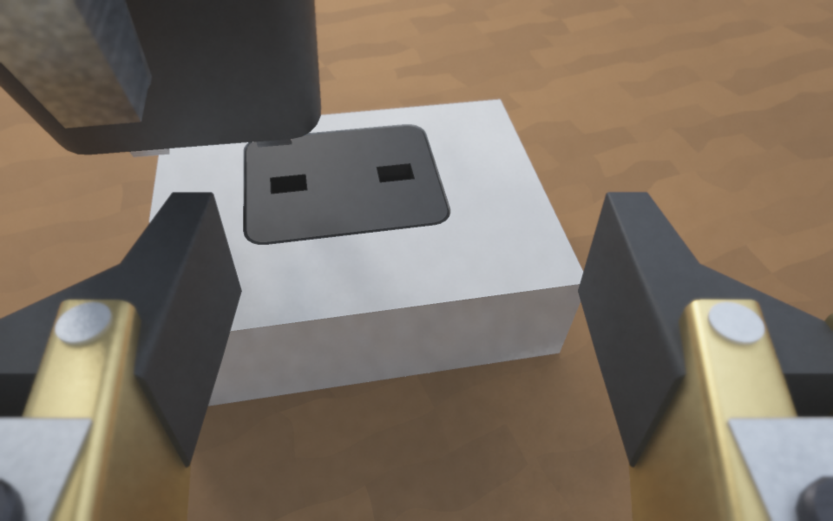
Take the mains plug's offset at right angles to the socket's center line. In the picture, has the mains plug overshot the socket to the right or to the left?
It has overshot to the left.

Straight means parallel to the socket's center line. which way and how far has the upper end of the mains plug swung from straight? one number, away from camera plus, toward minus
-26°

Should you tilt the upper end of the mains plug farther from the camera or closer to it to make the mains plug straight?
farther

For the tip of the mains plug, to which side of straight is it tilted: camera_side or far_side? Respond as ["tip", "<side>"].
["tip", "far_side"]
